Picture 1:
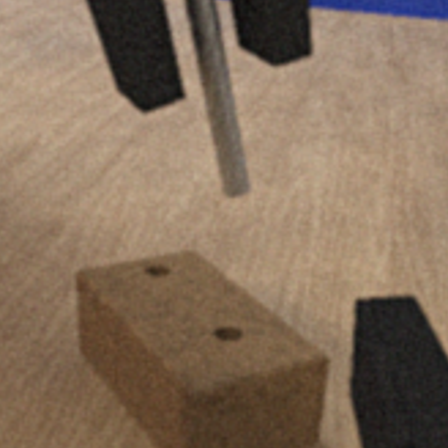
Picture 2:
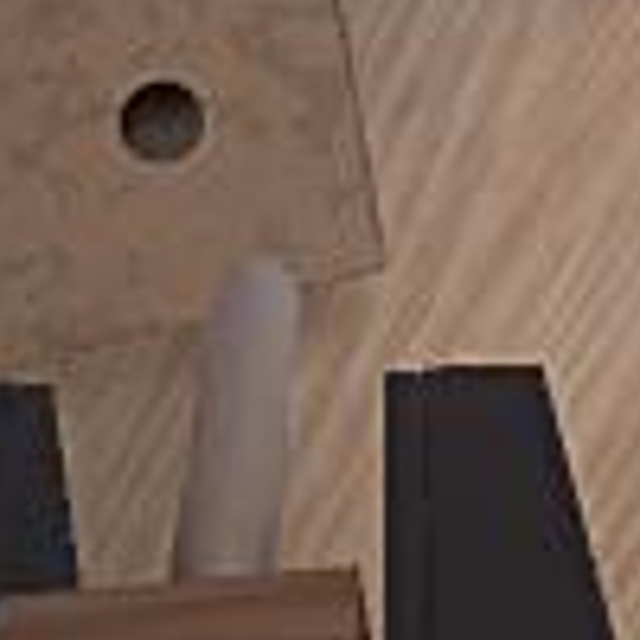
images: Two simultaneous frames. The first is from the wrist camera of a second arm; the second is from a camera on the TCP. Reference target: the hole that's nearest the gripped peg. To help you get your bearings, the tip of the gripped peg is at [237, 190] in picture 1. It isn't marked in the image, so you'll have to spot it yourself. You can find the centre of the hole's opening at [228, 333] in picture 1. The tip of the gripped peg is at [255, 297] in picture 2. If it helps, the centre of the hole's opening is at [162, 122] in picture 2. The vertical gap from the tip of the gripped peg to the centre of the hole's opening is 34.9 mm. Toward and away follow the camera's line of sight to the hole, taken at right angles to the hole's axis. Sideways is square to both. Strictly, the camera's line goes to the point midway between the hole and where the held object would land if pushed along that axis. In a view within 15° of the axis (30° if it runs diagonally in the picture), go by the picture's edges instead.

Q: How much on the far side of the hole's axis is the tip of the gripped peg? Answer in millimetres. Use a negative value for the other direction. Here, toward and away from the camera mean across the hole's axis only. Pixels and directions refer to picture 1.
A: 0
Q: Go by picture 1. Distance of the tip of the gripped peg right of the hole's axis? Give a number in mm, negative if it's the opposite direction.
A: 0
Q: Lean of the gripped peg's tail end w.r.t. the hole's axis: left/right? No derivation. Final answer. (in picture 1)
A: left
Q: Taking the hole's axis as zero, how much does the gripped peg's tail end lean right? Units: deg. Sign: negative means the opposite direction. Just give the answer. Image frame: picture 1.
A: -14
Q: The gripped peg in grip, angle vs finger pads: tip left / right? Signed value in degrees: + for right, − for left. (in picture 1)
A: 0
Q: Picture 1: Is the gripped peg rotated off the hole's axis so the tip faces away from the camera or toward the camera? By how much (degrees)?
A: away, 9 degrees
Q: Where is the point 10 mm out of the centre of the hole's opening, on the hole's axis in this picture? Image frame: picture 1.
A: [230, 295]
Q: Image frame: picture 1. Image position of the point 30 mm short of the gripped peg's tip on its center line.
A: [209, 50]
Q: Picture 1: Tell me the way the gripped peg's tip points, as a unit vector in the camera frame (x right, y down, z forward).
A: [0.17, 0.77, 0.62]
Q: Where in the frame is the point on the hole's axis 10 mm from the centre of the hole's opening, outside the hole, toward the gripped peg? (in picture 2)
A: [186, 166]
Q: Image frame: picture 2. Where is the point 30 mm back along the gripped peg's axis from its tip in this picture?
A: [226, 546]
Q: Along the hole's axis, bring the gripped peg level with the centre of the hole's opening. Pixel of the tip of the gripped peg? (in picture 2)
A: [159, 122]
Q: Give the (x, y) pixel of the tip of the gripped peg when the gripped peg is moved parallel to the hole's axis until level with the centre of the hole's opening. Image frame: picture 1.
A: [227, 333]
